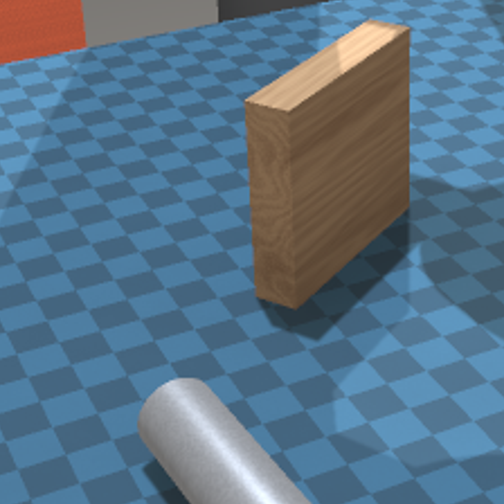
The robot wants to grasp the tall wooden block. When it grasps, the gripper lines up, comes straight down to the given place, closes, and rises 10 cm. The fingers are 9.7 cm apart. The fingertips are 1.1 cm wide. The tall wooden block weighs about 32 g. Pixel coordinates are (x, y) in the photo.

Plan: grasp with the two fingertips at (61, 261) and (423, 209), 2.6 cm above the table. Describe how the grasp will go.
A finger catches its edge, and pushes it aside.
